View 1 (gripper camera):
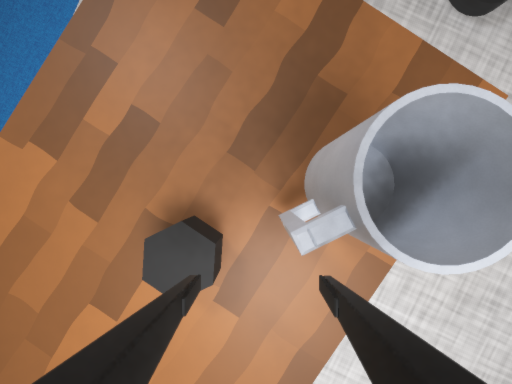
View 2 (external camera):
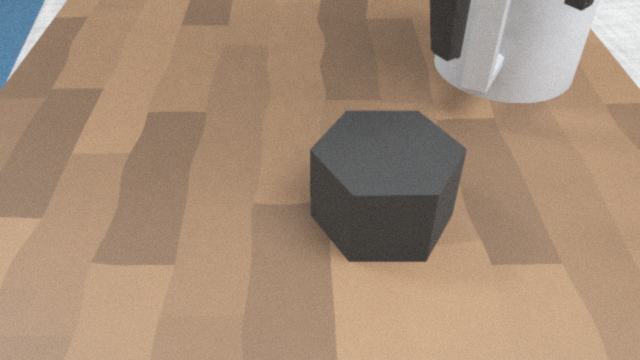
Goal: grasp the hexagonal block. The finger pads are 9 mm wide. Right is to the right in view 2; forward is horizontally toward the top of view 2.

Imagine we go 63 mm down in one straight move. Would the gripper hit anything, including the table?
Yes.
